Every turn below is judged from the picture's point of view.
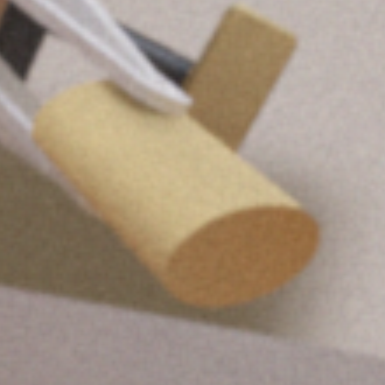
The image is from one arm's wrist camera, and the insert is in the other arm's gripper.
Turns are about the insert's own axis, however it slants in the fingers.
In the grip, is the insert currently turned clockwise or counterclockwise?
Counterclockwise
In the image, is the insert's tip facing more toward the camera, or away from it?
Toward
